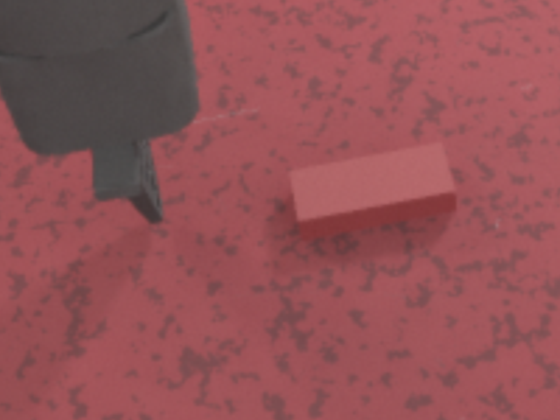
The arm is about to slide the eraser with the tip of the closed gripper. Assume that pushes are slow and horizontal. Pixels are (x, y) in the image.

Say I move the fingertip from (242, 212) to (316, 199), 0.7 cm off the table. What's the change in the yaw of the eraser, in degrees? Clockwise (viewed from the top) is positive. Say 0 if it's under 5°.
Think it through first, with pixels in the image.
In the image, it goes mostly right.
The center of mass is at (372, 190).
The push's line passes through the center of mass.
Pushing right, through the center of mass, slides it with almost no turn.
Answer: 0
